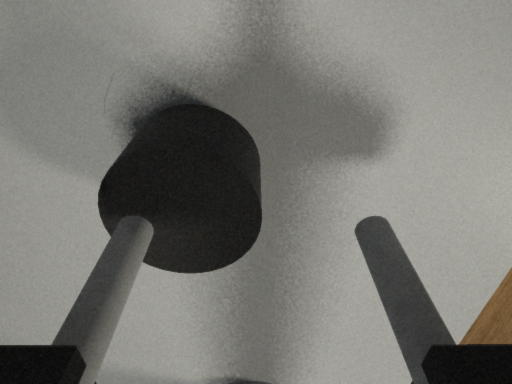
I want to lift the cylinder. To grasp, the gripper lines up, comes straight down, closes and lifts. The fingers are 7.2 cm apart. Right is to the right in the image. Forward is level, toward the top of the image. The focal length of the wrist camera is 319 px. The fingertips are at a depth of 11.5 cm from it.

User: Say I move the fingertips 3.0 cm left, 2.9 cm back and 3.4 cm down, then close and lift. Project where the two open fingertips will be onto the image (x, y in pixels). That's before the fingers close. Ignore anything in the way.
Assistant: (121, 228) and (265, 228)

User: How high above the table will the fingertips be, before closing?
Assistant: 2.2 cm

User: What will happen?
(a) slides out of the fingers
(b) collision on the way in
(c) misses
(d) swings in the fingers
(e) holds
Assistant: a
